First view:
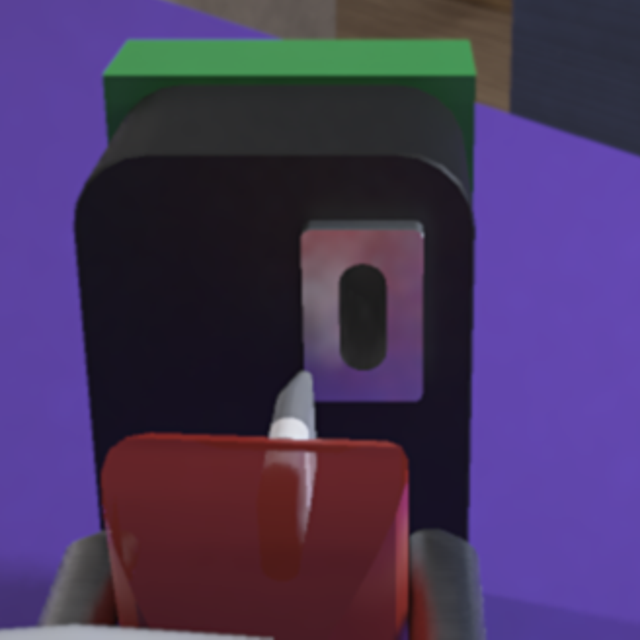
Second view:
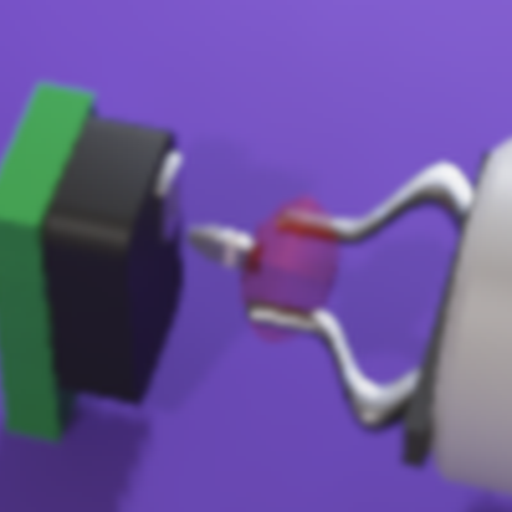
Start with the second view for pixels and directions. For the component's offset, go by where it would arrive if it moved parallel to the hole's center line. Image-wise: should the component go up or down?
Up

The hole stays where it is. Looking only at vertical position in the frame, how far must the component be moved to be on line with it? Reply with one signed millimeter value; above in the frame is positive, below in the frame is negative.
+7.8 mm

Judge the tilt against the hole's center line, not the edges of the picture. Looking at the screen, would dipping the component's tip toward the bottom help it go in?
Yes

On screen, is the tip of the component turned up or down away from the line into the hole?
up

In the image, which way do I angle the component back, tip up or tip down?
Tip down

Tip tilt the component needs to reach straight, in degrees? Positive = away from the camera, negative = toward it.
+4°
